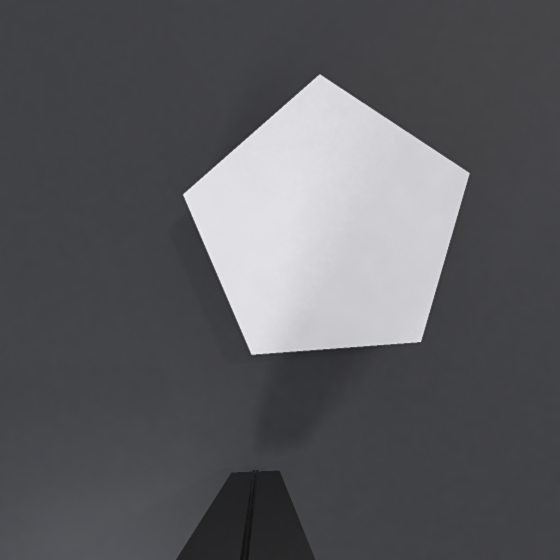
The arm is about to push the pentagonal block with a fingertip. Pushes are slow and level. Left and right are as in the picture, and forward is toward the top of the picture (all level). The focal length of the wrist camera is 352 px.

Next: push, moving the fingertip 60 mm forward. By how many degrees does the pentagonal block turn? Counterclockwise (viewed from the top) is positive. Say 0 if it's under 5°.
-11
